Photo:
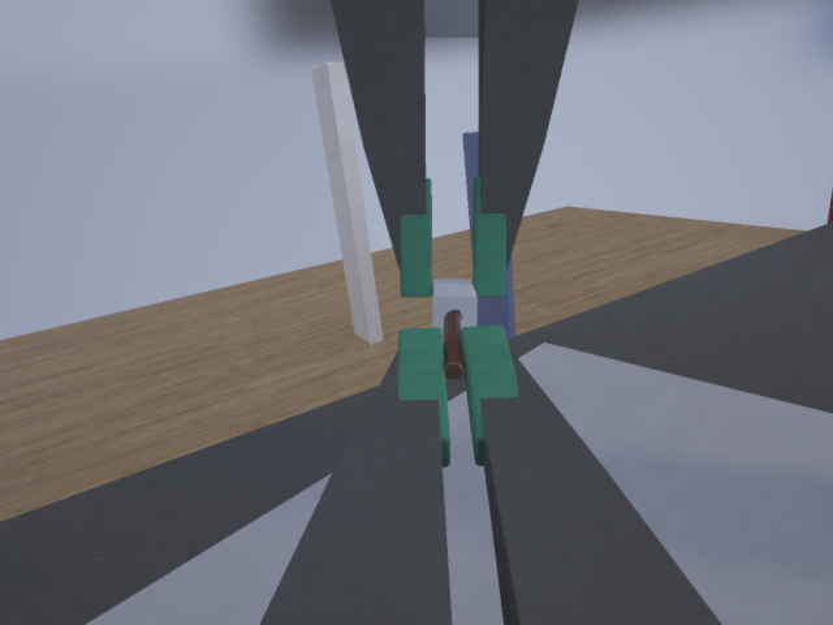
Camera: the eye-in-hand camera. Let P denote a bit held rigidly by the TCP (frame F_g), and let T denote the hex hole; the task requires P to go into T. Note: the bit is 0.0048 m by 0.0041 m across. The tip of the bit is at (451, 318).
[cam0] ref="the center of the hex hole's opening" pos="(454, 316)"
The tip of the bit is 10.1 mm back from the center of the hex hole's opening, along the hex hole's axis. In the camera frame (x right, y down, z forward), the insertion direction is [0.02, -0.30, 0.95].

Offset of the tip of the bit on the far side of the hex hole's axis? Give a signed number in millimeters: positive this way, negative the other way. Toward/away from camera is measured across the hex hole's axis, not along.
-3.1
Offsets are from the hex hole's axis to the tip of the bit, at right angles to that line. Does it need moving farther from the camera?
Yes.
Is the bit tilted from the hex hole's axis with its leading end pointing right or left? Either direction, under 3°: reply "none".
none
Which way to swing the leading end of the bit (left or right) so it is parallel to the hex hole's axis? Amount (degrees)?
Left, 2°
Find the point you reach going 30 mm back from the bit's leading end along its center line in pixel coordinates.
(453, 356)
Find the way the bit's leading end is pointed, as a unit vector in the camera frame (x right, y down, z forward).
[0.05, -0.30, 0.95]
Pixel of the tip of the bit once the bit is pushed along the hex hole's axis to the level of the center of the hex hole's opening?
(450, 308)
